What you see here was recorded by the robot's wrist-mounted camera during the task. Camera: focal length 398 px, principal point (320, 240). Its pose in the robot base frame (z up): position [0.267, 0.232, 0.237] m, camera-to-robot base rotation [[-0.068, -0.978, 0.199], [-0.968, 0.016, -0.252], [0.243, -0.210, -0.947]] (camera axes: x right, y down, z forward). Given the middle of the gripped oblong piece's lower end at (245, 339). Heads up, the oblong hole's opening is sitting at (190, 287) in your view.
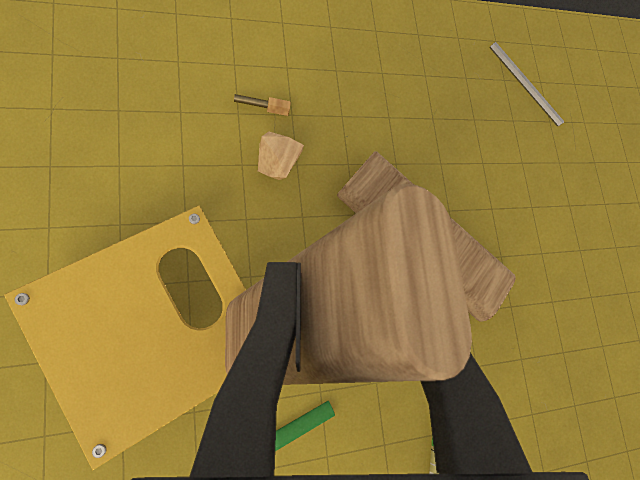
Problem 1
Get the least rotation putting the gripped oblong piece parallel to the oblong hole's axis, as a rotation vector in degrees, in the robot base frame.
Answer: [-14, -6, 0]
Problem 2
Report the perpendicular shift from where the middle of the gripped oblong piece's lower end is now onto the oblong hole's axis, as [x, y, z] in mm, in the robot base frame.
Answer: [25.6, 24.2, 0.0]
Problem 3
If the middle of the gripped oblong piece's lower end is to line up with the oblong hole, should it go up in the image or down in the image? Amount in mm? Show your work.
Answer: Tip at (245, 339), oblong hole at (190, 287)
Gap along the axis ≈ 6.0 mm
Pushed straight in, it lands at (244, 338)
Its miss has a component of 51.3 px down in the image
Scale that way ≈ 2.15 px/mm
Offset = 51.3 / 2.15 = 23.9 mm
Final answer: Up, 23.9 mm
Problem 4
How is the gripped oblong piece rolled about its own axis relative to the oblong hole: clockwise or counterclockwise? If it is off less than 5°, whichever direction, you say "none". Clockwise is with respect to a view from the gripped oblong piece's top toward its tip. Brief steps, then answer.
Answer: Across its tip, its midline runs from (245, 298) to (245, 382)
Matched to the oblong hole, that would run from (225, 303) to (265, 375)
So it's rolled about 30° clockwise
Final answer: Clockwise
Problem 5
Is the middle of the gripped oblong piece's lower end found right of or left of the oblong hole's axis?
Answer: Right
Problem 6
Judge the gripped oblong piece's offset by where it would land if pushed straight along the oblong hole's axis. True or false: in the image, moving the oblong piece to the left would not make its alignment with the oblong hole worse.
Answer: True
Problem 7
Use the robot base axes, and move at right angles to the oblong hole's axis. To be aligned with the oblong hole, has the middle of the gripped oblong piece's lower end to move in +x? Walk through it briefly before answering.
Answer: Move right ≈ -25.9 mm, along [-0.07, -1.00, 0.00]
Move down in the image ≈ -23.8 mm, along [-1.00, 0.07, 0.00]
x: -25.9 × -0.07 + -23.8 × -1.0 = 25.6 mm
Final answer: Yes
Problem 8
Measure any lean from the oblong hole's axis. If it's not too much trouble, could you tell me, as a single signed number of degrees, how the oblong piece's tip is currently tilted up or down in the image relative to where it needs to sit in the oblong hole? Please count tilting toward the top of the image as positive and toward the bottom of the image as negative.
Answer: -7°
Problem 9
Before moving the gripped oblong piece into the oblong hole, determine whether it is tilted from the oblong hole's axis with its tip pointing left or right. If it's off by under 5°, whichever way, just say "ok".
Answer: Left
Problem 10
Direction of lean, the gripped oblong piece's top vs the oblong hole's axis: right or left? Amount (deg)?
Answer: Right, 13°
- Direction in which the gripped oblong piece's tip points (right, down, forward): [-0.46, 0.31, 0.83]
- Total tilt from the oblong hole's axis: 15°
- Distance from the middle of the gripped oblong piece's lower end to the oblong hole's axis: 35.2 mm
